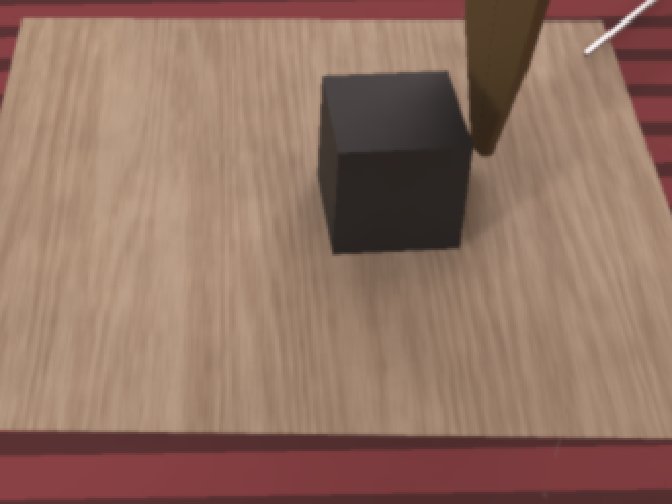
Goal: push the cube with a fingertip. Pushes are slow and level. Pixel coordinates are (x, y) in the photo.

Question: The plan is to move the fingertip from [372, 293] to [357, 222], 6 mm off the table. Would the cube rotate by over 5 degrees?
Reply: Yes
